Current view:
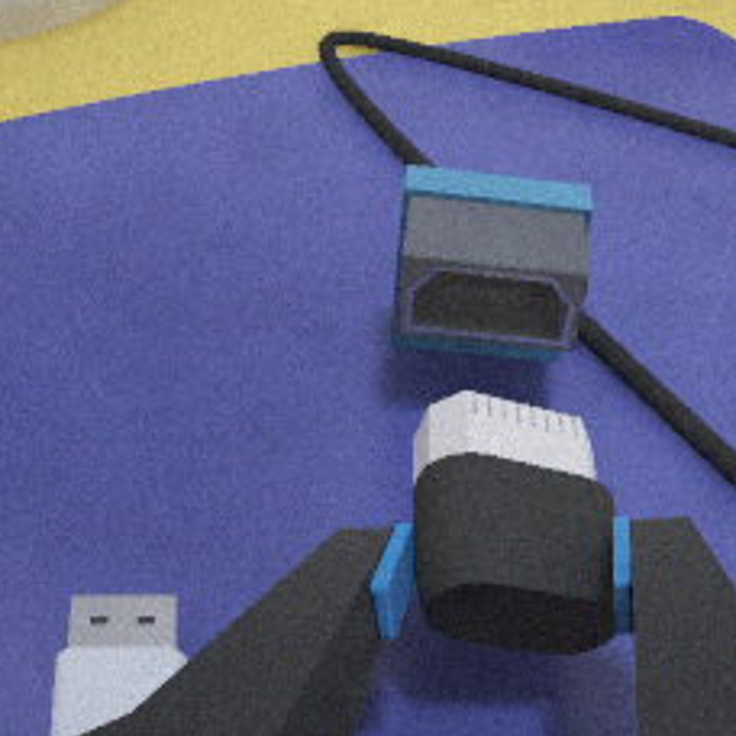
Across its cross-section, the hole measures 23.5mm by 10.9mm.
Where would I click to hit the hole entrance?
[490, 305]
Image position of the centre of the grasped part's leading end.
[508, 430]
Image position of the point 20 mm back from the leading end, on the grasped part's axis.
[518, 549]
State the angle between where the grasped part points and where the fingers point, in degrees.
26.4
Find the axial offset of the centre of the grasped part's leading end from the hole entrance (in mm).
24
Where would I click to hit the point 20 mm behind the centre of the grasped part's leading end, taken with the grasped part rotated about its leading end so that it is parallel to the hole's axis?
[510, 545]
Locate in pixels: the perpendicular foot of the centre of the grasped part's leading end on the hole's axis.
[489, 415]
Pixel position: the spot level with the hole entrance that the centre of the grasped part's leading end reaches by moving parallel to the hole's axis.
[508, 320]
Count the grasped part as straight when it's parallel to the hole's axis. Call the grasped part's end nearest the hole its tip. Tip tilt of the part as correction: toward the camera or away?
As correction, the tip should be tilted 2.2° away from the camera.
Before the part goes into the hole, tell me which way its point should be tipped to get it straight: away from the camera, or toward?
Away
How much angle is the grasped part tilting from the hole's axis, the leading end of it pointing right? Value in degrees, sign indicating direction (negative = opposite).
-3.0
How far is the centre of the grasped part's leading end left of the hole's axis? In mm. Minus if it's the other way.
-3
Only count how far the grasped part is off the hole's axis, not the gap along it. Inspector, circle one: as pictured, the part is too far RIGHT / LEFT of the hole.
Right
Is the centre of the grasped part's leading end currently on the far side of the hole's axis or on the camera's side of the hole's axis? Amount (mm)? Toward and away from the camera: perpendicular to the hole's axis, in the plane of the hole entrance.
3 mm to the far side
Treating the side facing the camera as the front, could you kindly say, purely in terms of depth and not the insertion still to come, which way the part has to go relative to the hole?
Toward the front
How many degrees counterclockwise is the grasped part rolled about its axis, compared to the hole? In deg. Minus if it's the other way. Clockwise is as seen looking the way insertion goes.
-14.4
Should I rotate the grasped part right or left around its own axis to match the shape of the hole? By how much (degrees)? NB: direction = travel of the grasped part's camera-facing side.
14.4° left
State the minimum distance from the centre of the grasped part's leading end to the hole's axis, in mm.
4
